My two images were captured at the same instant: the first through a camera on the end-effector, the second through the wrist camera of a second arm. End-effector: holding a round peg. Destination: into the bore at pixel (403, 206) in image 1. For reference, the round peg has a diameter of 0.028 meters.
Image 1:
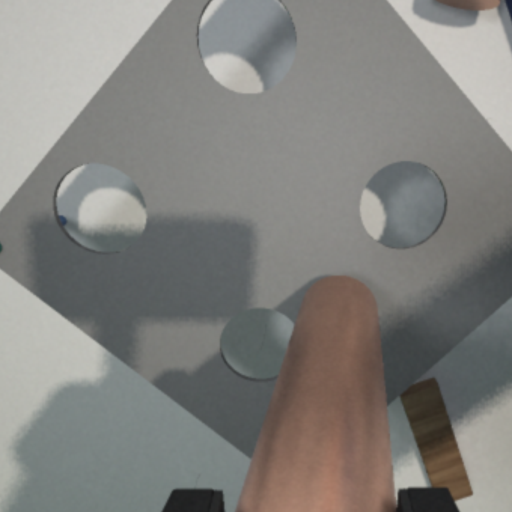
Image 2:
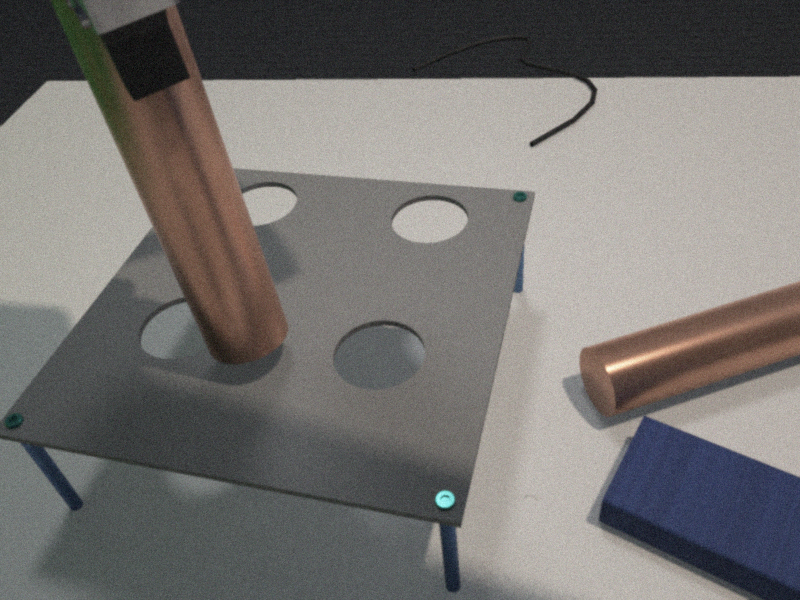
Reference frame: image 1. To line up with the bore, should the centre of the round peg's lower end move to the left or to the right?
Right
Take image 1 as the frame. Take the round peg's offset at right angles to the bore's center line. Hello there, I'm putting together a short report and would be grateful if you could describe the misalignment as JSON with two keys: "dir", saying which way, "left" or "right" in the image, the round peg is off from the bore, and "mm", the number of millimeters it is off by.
{"dir": "left", "mm": 24}
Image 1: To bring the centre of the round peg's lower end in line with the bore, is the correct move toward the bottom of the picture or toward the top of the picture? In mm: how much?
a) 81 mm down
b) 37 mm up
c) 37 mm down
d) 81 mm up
b
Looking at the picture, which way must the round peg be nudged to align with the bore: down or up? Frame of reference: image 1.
Up
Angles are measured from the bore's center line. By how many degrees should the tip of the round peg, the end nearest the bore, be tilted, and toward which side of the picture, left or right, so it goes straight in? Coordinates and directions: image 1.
8° to the left
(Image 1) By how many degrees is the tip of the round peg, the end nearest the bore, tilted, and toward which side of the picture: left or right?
8° to the right
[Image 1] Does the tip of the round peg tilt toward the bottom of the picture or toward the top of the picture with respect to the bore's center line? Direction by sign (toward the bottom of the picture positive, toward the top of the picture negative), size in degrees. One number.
-1
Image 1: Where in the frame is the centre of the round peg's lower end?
(339, 311)
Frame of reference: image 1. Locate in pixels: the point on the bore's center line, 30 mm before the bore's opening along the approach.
(426, 221)
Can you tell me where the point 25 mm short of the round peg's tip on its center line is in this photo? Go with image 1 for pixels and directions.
(335, 342)
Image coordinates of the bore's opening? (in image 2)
(378, 353)
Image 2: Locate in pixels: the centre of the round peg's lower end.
(248, 336)
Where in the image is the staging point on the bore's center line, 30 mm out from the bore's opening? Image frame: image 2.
(368, 290)
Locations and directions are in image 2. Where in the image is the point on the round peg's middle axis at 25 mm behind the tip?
(224, 277)
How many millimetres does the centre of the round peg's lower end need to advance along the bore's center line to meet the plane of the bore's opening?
10 mm
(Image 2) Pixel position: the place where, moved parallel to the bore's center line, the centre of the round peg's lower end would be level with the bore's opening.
(255, 355)
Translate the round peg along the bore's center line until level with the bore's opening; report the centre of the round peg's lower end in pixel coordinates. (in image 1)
(336, 302)
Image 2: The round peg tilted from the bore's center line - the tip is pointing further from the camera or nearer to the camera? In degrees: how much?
8° nearer
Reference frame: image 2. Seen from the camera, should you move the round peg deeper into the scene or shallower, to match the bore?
Shallower
